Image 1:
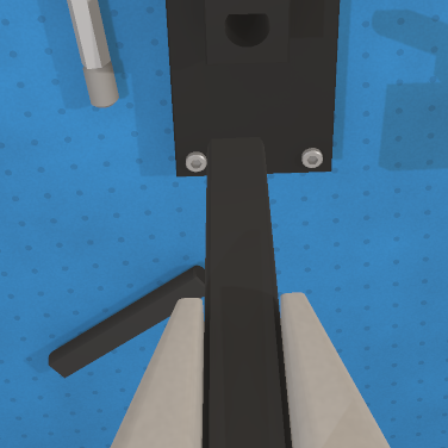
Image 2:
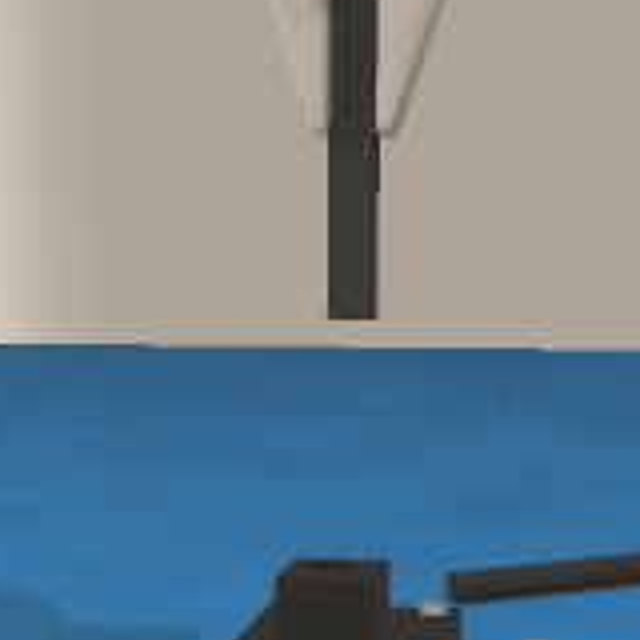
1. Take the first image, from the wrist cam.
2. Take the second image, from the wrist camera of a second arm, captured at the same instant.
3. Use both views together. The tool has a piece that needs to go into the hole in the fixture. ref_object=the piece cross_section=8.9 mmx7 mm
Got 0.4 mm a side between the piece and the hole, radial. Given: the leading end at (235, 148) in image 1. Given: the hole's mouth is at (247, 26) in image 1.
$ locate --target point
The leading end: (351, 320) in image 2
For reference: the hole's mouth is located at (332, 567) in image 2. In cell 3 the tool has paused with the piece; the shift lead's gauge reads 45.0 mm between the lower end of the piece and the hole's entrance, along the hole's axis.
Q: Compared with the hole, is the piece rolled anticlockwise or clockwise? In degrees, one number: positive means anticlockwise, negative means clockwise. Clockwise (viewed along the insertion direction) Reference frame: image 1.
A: 1

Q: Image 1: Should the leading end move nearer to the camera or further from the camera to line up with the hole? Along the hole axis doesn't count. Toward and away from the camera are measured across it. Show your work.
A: Image 1: leading end at (235, 148), hole at (247, 26)
Image 2: leading end at (351, 320), hole at (332, 567)
Let g be the gap along the axis, d the offset away from image 1's camera, and s the offset to the right in image 1
s ≈ -3.6 mm
In image 1 it looks 18.7 mm out along the axis: 0.43 g + 0.9 d + 0.02 s = 18.7
In image 2 it looks 43.9 mm out along the axis: 0.98 g + 0.2 d + 0.02 s = 43.9
Solving: g = 45.0 mm, d = -0.6 mm
=> further

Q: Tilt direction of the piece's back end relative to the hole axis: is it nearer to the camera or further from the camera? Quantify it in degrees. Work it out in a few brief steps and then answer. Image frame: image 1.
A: If it were straight, the piece would be seen about 35° from end-on
It's seen about 39° from end-on
Its back end leans 39 - 35 = 4° further from the camera, so its leading end points nearer to the camera
=> further, 4°
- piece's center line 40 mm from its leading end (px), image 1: (244, 385)
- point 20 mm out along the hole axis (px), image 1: (251, 72)
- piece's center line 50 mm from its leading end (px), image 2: (355, 28)
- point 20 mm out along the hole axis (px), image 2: (332, 459)
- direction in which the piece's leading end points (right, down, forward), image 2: [-0.02, 0.99, 0.16]
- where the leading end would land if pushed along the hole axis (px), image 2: (351, 568)
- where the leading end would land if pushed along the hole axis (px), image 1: (230, 25)

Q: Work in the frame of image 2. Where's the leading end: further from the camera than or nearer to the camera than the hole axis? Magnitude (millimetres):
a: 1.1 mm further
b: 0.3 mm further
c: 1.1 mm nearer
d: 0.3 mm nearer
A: c

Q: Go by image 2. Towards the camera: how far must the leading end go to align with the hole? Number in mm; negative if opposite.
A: -1.1
